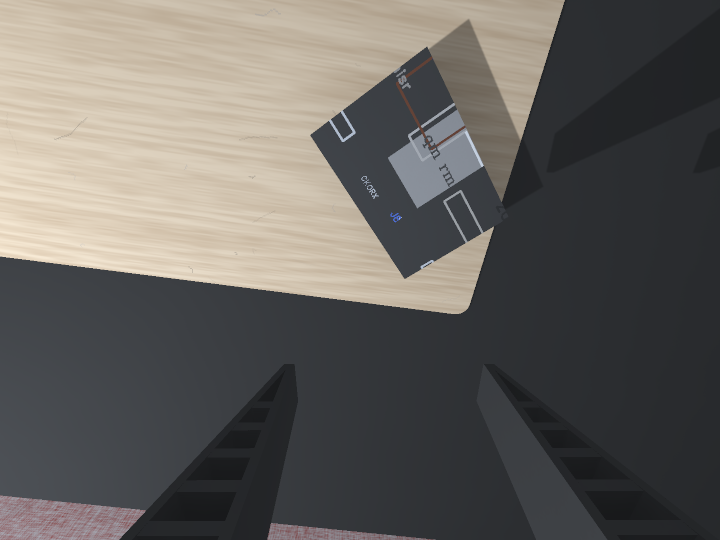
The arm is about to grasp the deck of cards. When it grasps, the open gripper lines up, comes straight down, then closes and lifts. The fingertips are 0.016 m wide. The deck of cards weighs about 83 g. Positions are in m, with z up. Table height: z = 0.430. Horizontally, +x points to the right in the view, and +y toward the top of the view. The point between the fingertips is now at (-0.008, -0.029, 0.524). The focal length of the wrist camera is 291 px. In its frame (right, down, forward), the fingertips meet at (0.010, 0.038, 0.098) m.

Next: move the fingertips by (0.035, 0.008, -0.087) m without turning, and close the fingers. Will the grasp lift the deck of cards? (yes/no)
no
